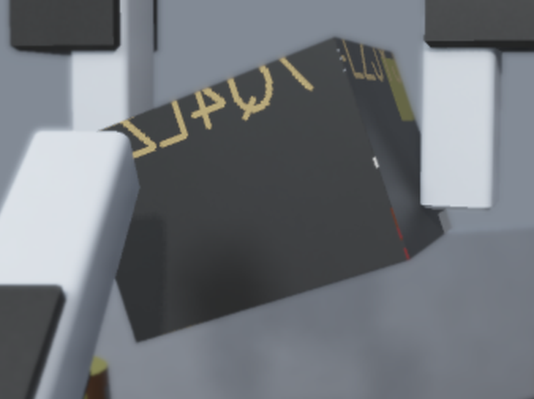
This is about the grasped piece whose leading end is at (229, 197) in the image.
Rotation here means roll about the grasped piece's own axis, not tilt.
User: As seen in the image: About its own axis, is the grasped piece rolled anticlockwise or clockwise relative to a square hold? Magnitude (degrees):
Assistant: Anticlockwise, 20°
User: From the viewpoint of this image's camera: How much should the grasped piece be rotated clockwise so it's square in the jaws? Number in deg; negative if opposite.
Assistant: 20
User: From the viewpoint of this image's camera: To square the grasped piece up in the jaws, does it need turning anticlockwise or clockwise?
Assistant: Clockwise
